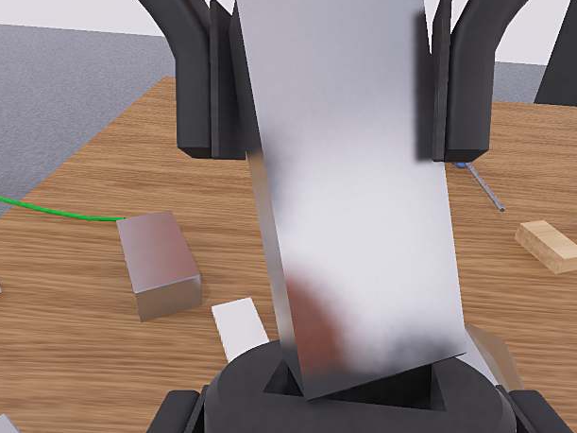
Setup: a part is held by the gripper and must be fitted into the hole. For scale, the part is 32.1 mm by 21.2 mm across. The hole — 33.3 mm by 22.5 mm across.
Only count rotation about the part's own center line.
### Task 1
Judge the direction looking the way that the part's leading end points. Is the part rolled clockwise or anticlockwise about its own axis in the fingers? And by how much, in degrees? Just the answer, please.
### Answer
25° anticlockwise
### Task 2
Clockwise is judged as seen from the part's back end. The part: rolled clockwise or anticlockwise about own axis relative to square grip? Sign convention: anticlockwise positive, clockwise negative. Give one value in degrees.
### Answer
25
